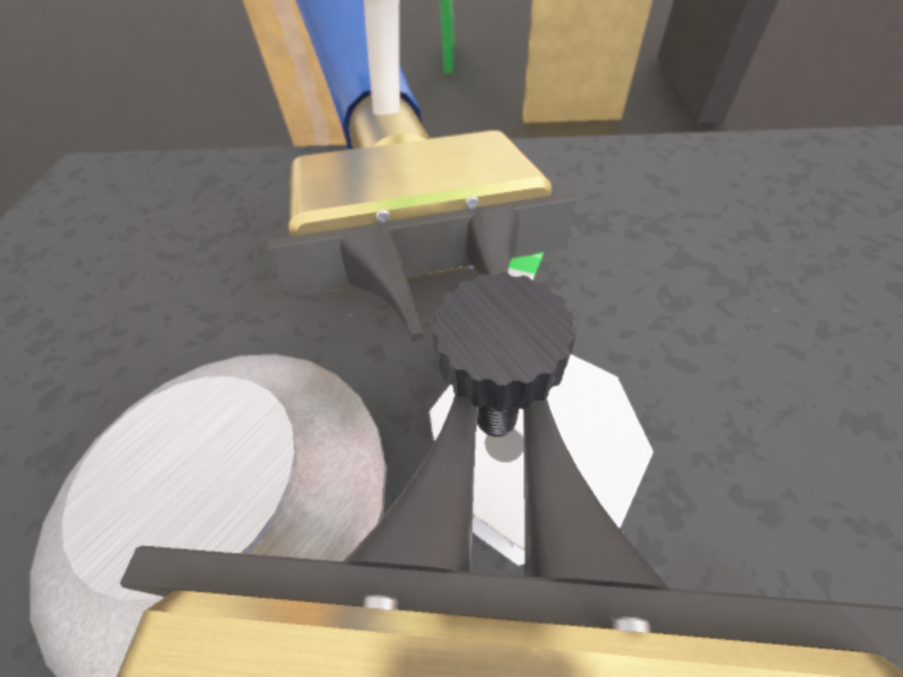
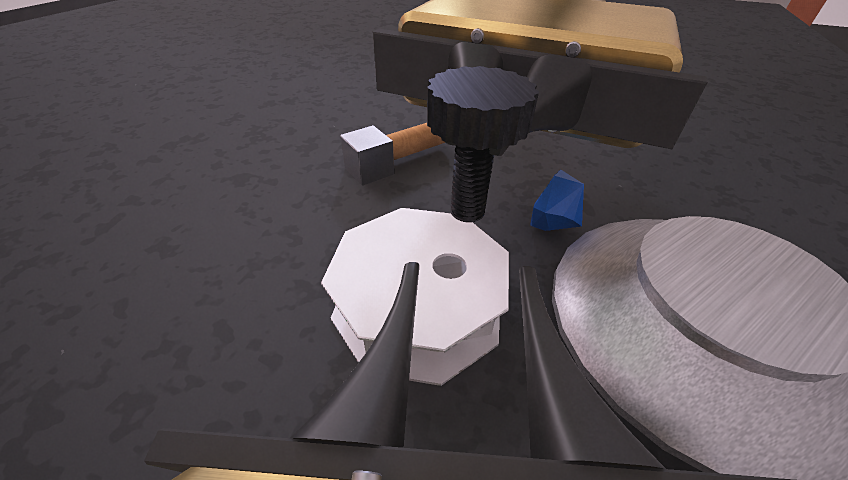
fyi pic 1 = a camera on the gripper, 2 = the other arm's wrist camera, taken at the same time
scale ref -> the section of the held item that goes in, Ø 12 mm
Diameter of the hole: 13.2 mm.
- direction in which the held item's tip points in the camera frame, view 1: [0.05, 0.62, 0.78]
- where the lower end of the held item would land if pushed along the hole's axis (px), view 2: [461, 262]
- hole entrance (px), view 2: [449, 265]
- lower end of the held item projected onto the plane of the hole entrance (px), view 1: [493, 452]

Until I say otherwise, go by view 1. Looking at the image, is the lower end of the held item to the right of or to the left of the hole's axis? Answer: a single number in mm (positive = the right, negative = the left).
-3.2

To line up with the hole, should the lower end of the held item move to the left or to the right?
right
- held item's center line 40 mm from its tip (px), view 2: [481, 95]
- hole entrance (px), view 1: [504, 443]
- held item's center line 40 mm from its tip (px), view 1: [502, 330]

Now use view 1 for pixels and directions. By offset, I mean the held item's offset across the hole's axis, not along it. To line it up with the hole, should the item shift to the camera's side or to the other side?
the other side

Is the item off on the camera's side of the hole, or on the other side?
the camera's side
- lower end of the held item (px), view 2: [467, 211]
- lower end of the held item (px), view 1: [496, 418]

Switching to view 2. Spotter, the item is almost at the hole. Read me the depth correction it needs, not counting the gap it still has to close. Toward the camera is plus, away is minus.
+2.4 mm
